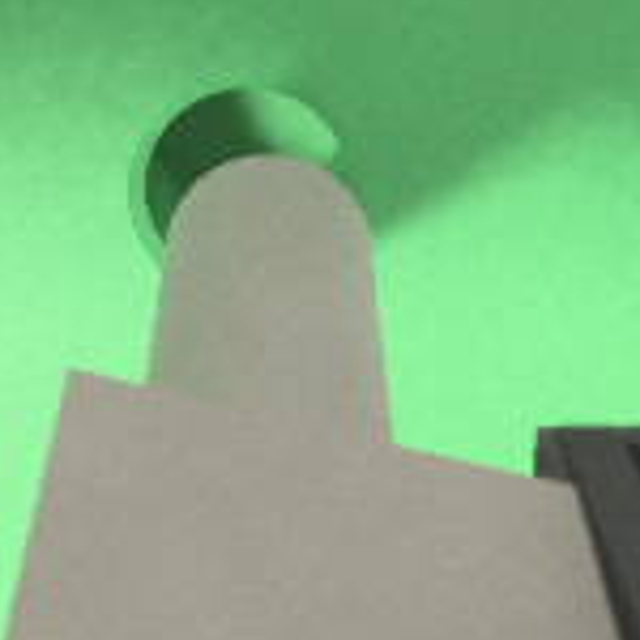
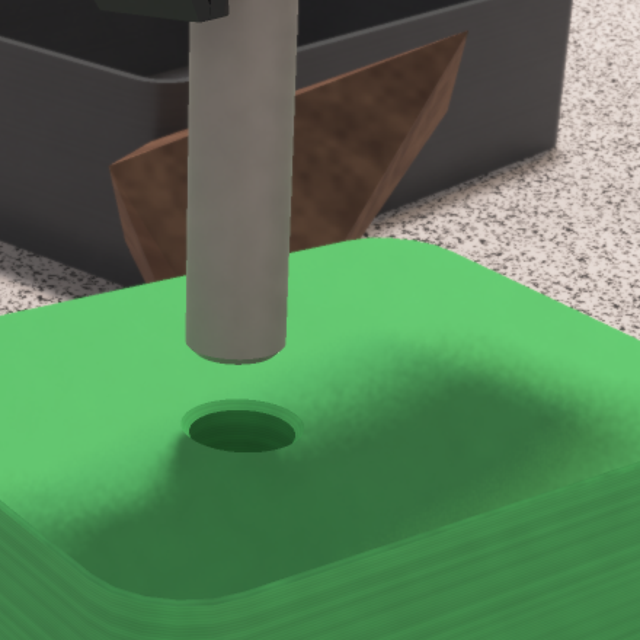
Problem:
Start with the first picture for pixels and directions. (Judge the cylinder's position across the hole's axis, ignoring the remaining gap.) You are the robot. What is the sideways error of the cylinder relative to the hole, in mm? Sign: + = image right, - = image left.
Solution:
+1 mm

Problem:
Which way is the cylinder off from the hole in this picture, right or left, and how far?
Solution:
Right, 1 mm

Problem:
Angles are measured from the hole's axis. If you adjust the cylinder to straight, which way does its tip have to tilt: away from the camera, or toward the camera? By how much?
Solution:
Away from the camera, 2 degrees

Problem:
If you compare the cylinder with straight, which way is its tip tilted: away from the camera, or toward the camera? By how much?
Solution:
Toward the camera, 2 degrees
